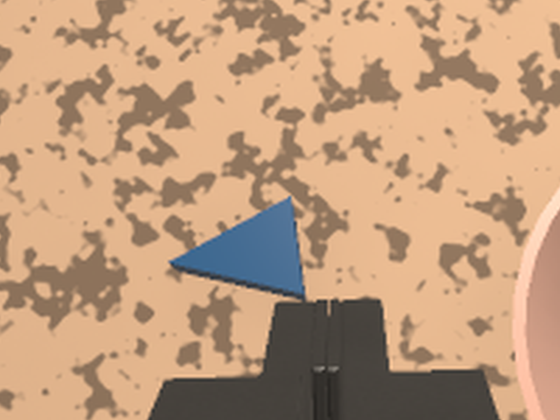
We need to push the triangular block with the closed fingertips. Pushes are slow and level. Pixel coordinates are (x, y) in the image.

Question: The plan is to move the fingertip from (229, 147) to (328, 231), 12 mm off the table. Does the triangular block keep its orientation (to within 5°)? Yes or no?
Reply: No
